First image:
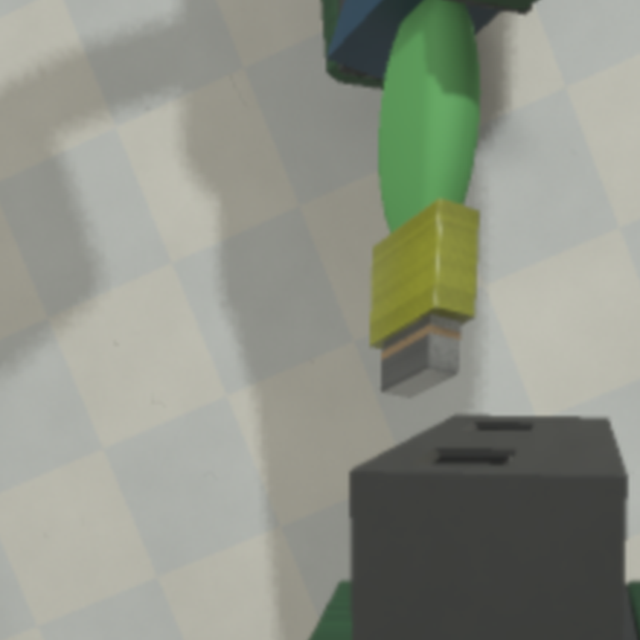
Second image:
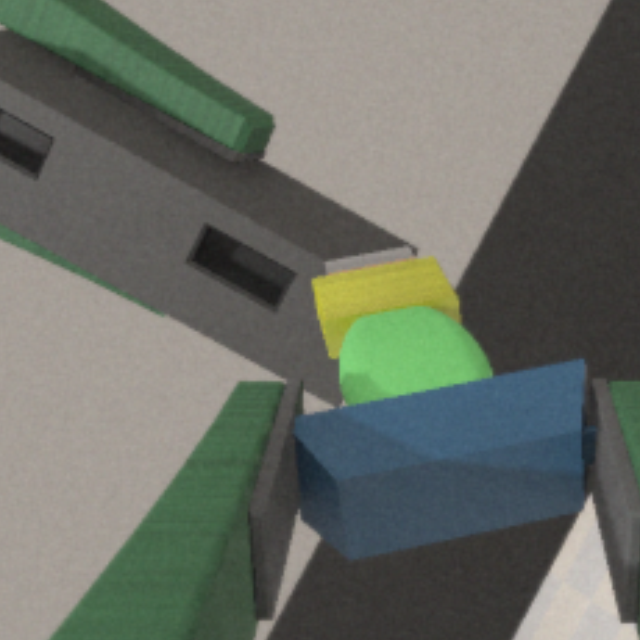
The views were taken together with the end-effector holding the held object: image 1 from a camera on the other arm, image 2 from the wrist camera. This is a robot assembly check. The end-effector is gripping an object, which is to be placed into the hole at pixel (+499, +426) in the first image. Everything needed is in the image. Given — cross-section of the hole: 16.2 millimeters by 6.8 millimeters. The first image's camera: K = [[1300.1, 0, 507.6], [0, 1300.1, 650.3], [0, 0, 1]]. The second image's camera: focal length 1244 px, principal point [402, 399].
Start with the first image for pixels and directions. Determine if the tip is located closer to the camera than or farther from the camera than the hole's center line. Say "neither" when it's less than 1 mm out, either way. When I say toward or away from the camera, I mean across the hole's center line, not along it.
Farther
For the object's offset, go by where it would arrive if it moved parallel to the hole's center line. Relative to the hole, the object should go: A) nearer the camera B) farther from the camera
A
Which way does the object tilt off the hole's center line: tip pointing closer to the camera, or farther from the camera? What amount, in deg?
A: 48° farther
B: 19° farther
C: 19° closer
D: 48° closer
C
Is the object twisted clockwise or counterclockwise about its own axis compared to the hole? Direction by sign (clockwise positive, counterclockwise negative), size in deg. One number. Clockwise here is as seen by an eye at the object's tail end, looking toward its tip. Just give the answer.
-36
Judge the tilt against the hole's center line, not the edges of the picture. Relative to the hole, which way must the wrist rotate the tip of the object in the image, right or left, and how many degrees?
Right, 2 degrees
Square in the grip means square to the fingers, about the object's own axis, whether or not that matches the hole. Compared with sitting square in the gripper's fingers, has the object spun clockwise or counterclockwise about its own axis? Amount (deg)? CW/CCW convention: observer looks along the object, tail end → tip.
Counterclockwise, 6°
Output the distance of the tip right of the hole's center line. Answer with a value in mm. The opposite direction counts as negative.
-10.9
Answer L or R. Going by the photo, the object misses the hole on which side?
L
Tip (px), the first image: [418, 384]
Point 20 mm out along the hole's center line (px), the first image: [501, 262]
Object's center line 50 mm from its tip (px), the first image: [430, 48]
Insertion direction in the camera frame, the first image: [-0.01, 0.97, 0.23]
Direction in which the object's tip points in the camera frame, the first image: [-0.03, 0.99, -0.10]
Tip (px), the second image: [368, 266]
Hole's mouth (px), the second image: [240, 268]
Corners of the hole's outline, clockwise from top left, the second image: [207, 227], [291, 274], [273, 307], [190, 261]
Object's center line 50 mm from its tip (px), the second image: [432, 420]
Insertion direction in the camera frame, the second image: [0.10, -0.36, 0.93]
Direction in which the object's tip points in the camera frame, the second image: [-0.19, -0.49, 0.85]
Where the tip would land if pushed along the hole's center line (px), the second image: [371, 259]
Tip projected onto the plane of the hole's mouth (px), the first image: [418, 416]
